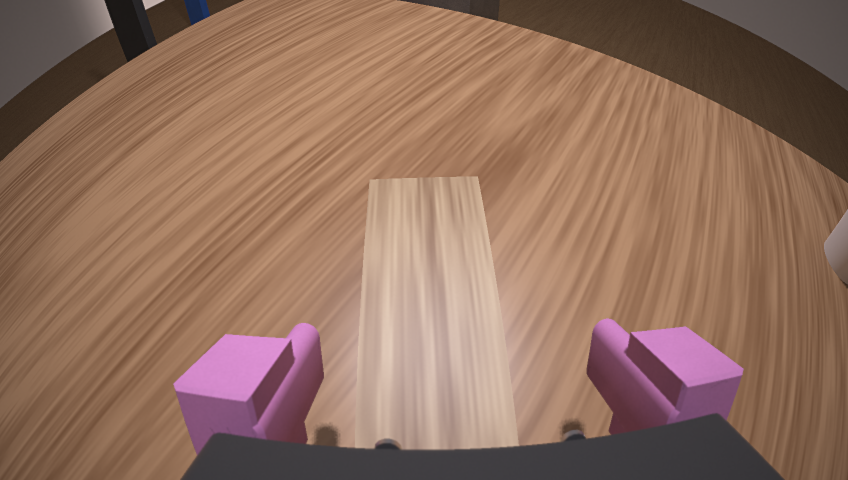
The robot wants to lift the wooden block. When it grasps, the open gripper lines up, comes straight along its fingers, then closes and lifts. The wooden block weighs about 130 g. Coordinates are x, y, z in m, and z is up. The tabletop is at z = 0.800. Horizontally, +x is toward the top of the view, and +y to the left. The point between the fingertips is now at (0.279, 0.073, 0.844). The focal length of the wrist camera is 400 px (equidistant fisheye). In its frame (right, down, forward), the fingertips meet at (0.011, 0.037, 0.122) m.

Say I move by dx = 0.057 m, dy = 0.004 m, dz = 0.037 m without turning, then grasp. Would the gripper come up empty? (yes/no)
yes

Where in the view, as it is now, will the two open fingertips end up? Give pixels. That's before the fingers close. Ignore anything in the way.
(313, 149) and (569, 150)

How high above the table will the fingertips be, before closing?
0.081 m

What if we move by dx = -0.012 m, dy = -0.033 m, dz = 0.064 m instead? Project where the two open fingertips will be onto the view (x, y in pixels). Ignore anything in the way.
(422, 277) and (797, 264)
